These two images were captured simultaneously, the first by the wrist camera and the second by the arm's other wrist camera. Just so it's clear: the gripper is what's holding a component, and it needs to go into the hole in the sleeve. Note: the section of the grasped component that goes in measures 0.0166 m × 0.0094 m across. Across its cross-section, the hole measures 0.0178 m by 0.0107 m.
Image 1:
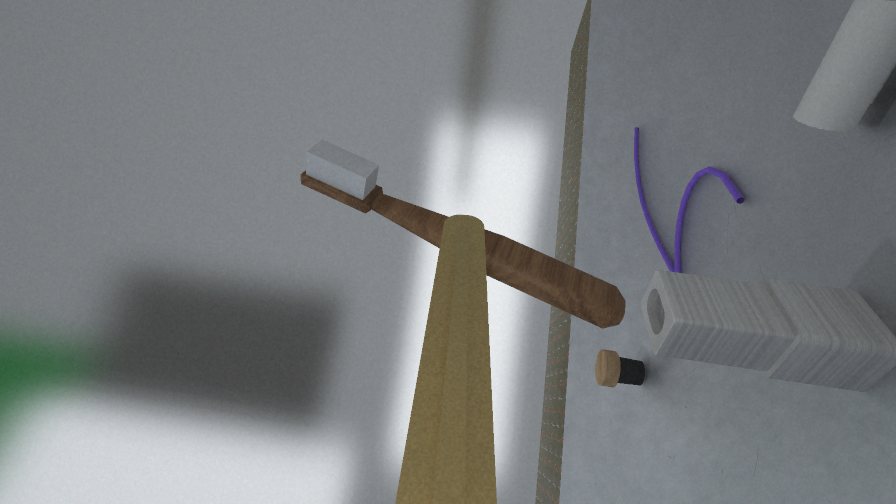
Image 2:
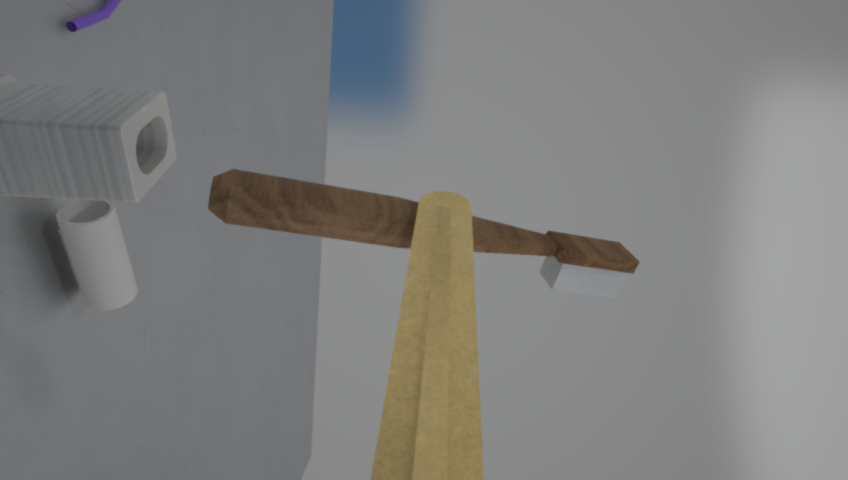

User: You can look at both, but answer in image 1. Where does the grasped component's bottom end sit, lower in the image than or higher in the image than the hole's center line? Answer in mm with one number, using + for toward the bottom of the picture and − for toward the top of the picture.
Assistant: 2
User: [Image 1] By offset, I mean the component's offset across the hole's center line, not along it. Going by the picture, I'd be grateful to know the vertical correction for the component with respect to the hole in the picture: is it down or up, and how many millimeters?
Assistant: Up, 2 mm
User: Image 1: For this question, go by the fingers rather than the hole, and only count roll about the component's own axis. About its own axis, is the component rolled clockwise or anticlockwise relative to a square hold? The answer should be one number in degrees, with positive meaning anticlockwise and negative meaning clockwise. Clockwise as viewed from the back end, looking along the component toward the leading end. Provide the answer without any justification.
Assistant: -6
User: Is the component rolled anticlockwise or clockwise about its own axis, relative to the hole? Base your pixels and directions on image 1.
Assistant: clockwise
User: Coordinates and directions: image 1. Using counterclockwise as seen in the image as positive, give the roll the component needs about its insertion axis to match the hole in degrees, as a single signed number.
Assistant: 4
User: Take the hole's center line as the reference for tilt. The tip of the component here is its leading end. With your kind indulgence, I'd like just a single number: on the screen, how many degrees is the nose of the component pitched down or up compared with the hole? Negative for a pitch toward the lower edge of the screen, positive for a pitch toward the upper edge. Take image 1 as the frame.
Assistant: -17°
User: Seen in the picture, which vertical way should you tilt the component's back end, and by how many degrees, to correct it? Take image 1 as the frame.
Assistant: Down, 17°
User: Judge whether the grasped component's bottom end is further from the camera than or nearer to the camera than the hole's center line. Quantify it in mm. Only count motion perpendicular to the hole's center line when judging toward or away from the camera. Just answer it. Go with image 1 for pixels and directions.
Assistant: nearer, 12 mm
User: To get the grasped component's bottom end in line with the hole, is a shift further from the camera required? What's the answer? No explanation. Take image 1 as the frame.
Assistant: yes
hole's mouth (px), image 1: (655, 311)
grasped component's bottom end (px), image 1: (620, 312)
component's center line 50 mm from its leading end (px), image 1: (478, 247)
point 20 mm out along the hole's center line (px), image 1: (596, 302)
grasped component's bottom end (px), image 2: (210, 192)
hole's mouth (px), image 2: (152, 144)
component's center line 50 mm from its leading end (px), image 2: (421, 225)
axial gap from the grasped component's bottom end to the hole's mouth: 15 mm
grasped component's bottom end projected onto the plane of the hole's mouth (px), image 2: (141, 189)
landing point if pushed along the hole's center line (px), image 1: (669, 319)
